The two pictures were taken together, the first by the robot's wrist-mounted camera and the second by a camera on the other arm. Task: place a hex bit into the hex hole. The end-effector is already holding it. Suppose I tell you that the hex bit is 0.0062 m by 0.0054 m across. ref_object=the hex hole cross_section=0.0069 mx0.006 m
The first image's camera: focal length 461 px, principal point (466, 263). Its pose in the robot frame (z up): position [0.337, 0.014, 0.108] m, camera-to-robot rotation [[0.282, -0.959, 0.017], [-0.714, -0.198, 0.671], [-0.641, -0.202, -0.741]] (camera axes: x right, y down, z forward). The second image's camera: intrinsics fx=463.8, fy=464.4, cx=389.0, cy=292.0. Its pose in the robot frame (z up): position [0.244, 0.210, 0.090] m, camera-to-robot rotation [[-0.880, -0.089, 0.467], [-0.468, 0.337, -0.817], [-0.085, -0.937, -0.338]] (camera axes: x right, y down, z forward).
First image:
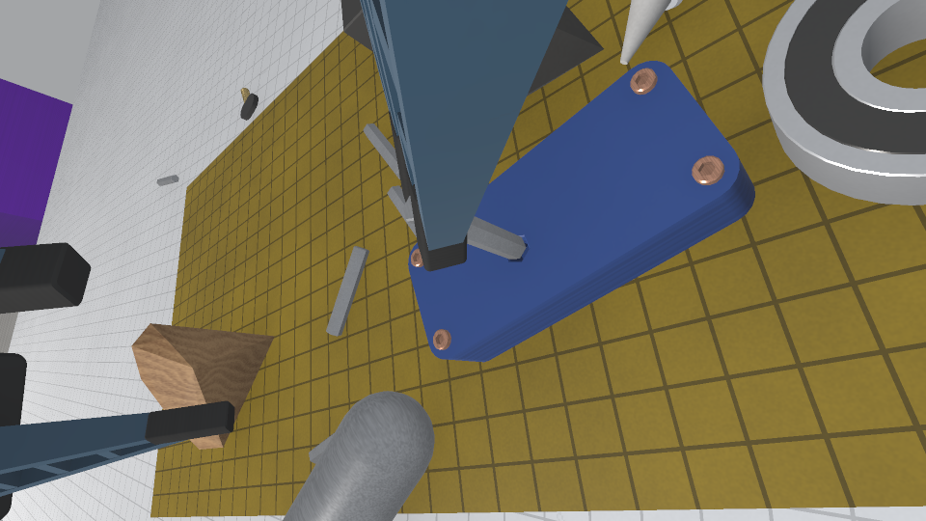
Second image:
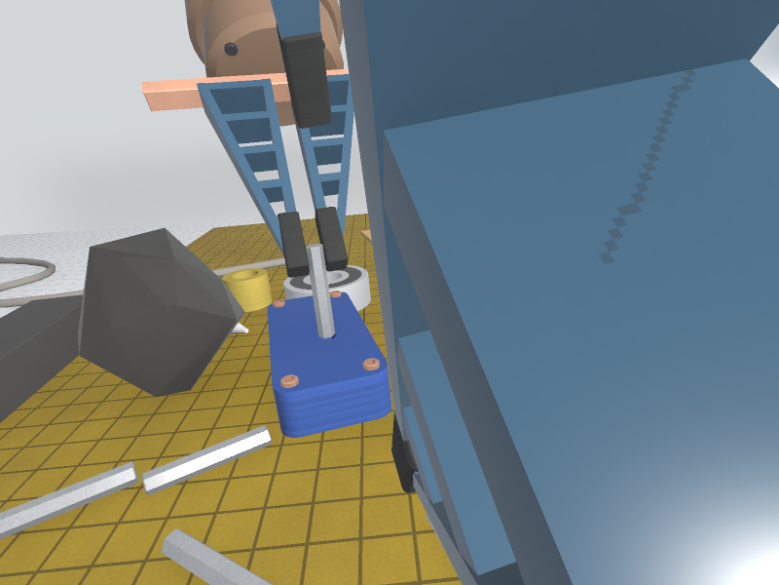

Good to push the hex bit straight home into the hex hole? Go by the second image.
Yes. It's lined up and straight, so push it straight in.
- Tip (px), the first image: (516, 248)
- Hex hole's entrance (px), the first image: (516, 248)
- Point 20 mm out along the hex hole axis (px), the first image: (464, 227)
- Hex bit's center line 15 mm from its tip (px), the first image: (478, 233)
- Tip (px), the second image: (327, 335)
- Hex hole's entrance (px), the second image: (327, 335)
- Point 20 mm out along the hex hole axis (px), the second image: (320, 286)
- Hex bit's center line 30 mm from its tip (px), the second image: (316, 259)
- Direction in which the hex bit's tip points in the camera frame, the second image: [0.09, 0.94, 0.34]
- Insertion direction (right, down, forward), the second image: [0.09, 0.94, 0.34]
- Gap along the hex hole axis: 0 mm
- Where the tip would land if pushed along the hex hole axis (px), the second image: (327, 335)
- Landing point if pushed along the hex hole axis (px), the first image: (516, 248)

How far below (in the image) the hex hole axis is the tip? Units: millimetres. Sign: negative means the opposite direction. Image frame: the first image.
0
